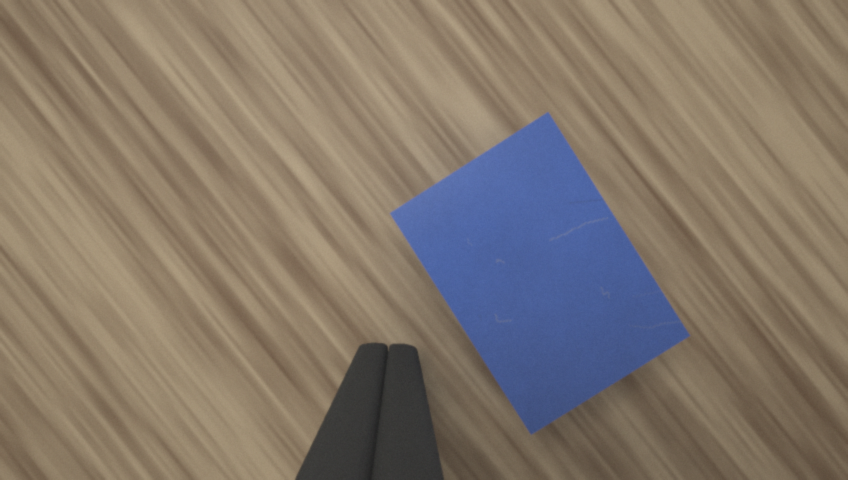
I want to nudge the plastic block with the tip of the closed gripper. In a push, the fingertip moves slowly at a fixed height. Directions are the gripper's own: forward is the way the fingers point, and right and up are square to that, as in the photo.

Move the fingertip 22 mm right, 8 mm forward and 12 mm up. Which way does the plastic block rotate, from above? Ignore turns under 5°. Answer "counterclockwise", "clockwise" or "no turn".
no turn

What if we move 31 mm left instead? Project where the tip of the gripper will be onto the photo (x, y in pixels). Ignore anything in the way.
(261, 348)

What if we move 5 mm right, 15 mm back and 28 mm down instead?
(405, 479)
